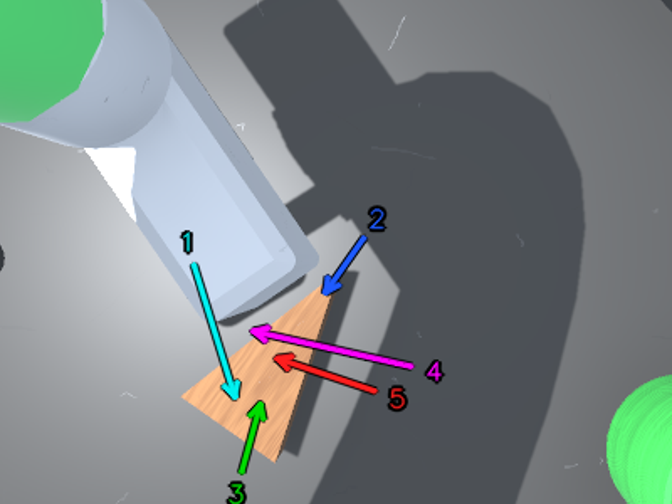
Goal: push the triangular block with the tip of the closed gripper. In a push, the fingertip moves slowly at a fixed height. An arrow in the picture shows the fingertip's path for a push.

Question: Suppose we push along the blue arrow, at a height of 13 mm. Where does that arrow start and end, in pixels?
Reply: From (363, 237) to (325, 292)

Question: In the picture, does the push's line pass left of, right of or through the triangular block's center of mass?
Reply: Through it

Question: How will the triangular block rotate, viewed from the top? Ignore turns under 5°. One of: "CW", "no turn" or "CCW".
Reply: no turn
